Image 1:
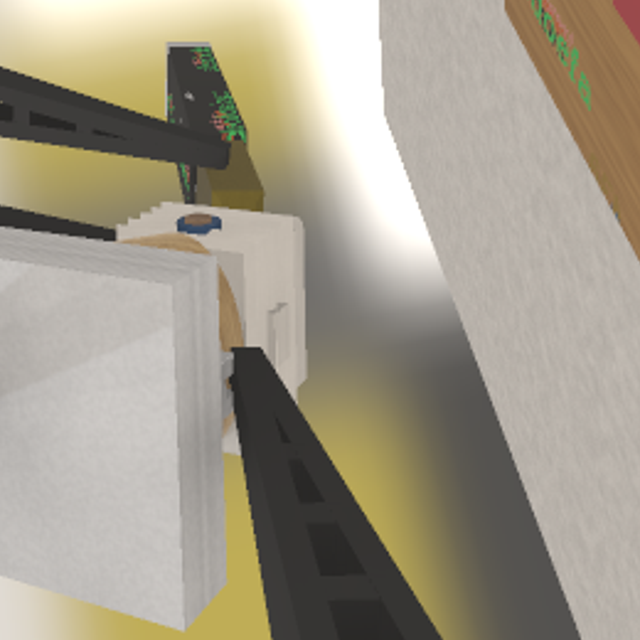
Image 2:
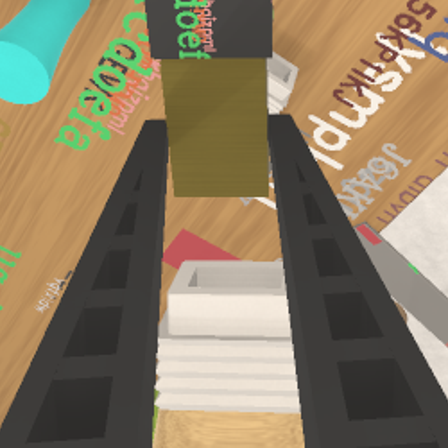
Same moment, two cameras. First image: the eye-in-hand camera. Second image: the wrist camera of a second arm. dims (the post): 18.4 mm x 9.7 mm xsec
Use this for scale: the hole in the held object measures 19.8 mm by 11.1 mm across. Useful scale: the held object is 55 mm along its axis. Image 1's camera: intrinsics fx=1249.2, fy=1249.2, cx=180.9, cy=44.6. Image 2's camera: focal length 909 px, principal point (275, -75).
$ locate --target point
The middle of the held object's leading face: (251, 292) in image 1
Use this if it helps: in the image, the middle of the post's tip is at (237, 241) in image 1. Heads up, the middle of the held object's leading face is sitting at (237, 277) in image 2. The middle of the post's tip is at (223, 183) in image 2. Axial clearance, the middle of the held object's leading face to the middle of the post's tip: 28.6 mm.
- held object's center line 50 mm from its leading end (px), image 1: (81, 417)
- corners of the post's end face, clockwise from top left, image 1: (221, 202), (255, 202), (253, 279), (219, 279)
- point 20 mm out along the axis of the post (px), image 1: (250, 283)
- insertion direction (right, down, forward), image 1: [-0.06, -0.20, 0.98]
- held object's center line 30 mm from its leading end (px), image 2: (240, 414)
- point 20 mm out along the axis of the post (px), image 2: (227, 248)
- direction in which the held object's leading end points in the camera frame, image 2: [-0.02, -1.00, -0.01]
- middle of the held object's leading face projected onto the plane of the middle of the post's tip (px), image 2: (232, 187)
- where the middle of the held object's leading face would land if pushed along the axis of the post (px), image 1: (233, 232)

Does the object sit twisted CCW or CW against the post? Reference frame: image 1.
It sits twisted 3.9° CCW.

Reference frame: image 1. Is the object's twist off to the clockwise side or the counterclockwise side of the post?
counterclockwise

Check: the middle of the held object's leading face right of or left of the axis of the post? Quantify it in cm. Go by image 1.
left, 0.02 cm

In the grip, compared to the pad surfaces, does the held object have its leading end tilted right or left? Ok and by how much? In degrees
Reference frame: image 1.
right, 32.4 degrees

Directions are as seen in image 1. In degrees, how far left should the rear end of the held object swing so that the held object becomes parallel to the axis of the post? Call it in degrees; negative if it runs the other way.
-30.3

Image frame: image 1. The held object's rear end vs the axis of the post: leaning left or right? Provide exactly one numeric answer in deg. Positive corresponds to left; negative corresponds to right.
30.3

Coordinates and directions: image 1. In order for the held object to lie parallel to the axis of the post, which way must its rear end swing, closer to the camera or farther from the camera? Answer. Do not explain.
farther

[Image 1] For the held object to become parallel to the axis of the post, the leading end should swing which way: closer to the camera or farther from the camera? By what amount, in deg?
closer, 12.0 degrees

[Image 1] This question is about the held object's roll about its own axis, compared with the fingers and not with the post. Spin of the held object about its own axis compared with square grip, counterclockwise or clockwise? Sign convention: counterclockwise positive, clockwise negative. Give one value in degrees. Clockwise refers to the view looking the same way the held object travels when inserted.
3.6

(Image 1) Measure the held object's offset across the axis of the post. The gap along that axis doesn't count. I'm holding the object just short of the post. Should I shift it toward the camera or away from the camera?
I should shift it away from the camera.

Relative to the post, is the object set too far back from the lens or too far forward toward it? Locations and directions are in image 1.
Too far forward toward the lens, 2.0 mm.

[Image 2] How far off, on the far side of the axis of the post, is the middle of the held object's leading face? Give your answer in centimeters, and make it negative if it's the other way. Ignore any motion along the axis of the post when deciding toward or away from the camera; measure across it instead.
-0.10

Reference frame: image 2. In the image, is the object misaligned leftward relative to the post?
No
